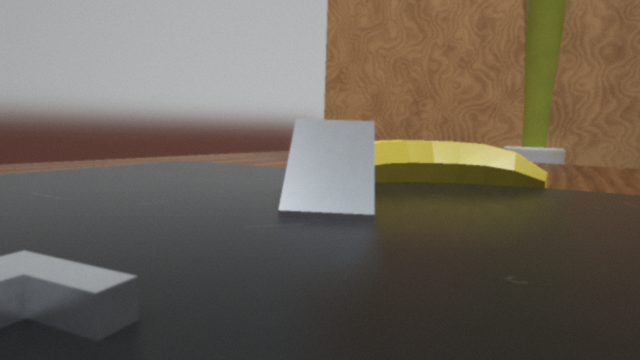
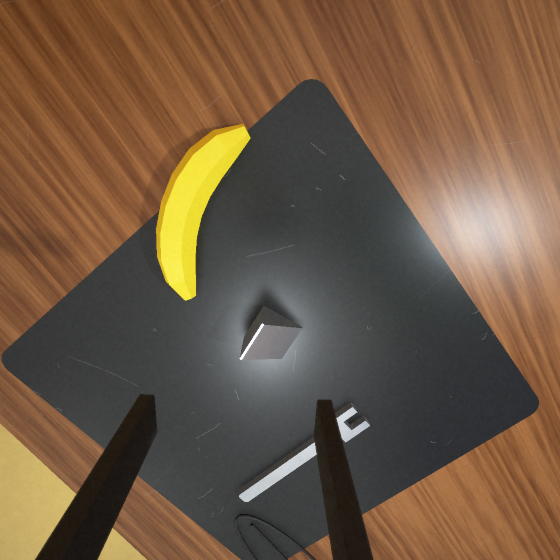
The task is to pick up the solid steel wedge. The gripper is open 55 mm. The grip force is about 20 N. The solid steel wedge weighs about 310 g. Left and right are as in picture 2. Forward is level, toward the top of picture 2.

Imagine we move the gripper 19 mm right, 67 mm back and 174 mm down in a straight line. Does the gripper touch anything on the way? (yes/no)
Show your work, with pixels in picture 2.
Path of the gripper's tip: (236, 415) to (281, 345)
Height above the table: 199 mm to 25 mm
After 170 mm, a finger hits the solid steel wedge at (242, 354).
Answer: yes
